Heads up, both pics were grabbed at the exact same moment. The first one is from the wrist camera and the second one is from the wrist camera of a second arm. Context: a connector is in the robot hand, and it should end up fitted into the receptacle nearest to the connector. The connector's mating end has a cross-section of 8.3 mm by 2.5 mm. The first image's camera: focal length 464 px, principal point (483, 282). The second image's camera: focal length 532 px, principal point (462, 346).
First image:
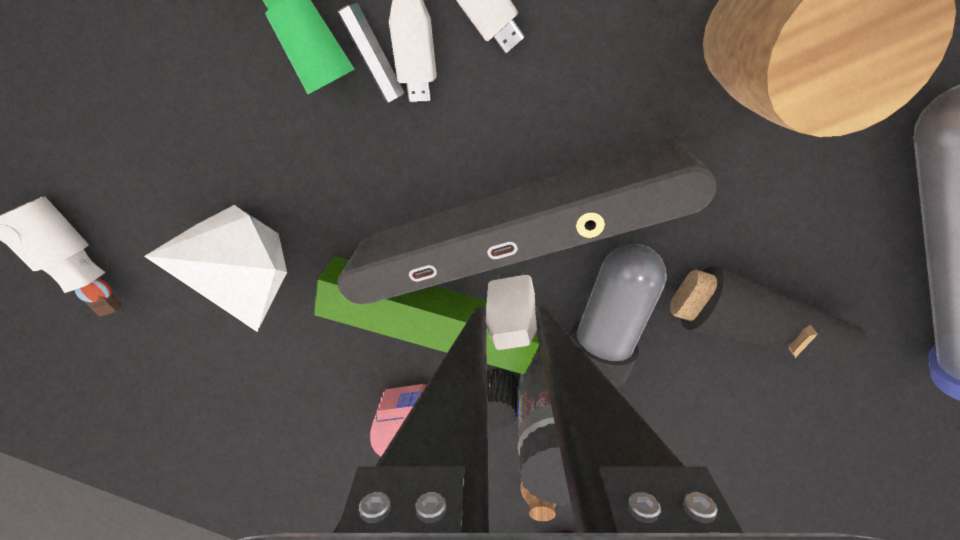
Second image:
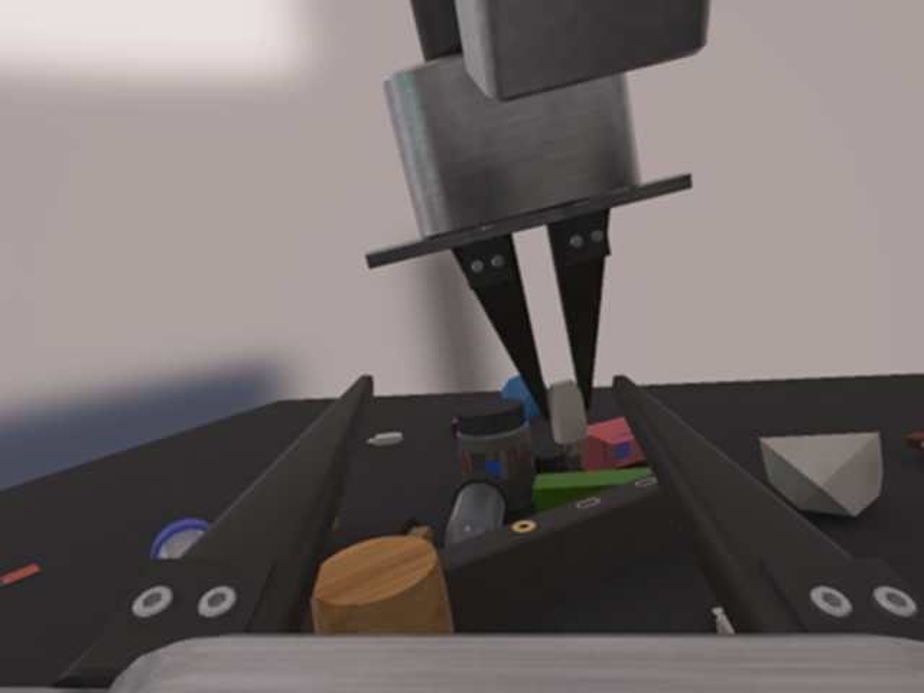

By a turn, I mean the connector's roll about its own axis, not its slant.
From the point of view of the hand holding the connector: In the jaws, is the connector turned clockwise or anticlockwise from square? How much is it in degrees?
13 degrees anticlockwise
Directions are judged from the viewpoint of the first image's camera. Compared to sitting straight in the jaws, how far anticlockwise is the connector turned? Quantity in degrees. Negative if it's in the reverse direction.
13
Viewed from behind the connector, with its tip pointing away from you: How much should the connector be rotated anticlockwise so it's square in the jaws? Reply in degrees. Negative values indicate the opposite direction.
-13
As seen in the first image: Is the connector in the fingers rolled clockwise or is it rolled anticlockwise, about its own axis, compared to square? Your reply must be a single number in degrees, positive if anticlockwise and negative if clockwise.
13
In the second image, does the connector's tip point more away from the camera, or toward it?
away
